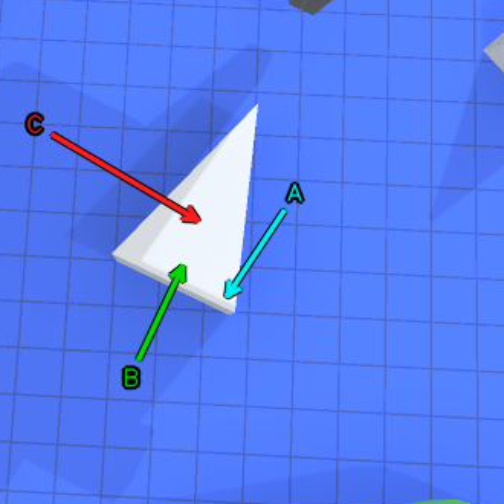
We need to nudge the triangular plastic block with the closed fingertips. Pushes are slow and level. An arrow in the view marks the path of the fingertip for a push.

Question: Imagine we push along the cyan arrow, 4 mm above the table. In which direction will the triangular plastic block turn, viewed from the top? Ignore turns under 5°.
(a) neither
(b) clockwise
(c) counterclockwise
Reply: b
